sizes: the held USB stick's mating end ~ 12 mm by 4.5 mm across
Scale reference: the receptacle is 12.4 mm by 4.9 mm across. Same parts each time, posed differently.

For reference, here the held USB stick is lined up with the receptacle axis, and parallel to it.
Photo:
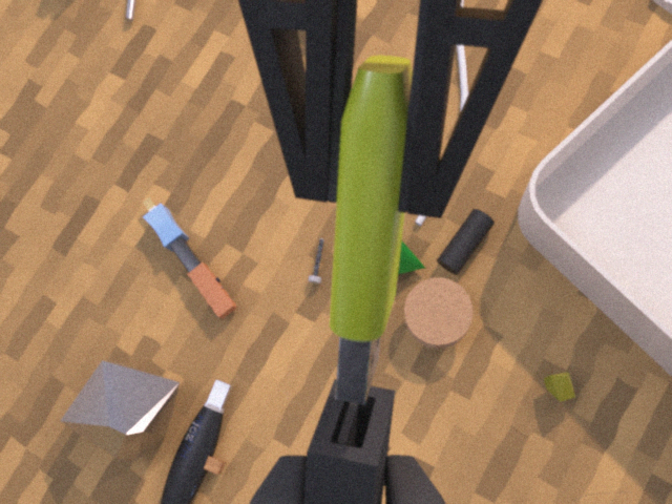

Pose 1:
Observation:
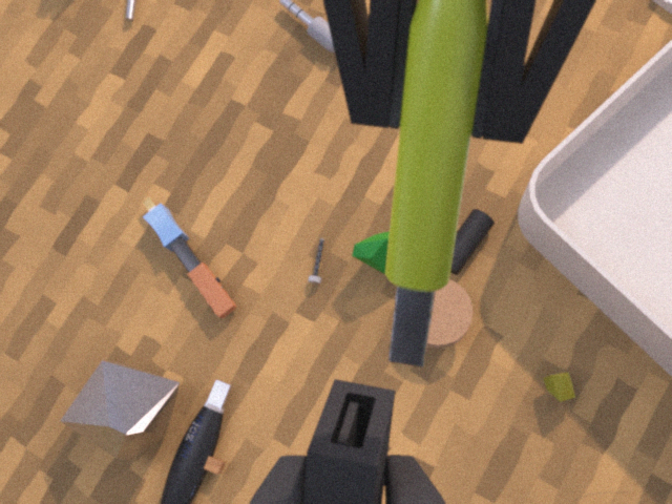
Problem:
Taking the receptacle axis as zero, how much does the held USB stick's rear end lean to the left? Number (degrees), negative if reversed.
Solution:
0
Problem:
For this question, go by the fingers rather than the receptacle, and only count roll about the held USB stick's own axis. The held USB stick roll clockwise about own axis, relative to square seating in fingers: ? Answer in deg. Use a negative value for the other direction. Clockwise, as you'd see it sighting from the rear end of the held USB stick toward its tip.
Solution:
0
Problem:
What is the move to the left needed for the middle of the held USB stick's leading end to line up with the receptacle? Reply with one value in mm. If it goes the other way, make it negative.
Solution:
7.0
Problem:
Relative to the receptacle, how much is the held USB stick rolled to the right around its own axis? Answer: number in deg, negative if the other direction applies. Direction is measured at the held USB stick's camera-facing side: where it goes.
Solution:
0
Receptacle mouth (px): x=354, y=418
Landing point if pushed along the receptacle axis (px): x=396, y=450
